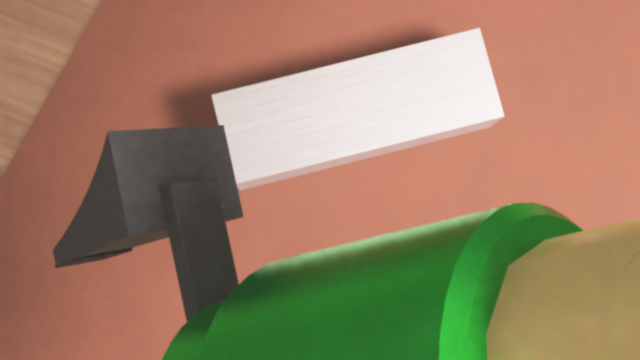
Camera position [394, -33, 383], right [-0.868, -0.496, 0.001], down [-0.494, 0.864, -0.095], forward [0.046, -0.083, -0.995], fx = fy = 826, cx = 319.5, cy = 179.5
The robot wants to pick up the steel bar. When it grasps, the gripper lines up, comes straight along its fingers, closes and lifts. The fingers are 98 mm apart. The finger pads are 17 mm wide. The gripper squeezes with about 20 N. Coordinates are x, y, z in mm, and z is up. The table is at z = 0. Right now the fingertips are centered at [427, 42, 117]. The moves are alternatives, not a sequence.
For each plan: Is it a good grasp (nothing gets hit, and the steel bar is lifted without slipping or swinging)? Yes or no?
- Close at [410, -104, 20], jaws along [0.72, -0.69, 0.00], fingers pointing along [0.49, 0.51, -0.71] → Yes
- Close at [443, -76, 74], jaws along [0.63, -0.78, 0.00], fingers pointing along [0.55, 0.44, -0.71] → No
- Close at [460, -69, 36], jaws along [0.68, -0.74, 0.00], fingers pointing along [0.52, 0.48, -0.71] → No
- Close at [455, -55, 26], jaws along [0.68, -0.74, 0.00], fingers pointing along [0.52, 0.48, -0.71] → No
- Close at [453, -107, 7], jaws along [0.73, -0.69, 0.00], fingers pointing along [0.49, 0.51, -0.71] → No
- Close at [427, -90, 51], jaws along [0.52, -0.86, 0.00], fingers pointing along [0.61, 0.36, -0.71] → No
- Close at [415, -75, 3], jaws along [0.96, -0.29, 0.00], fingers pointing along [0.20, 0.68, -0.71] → No
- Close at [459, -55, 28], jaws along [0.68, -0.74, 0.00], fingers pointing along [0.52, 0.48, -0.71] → No
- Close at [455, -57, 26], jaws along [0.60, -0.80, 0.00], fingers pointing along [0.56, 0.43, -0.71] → No
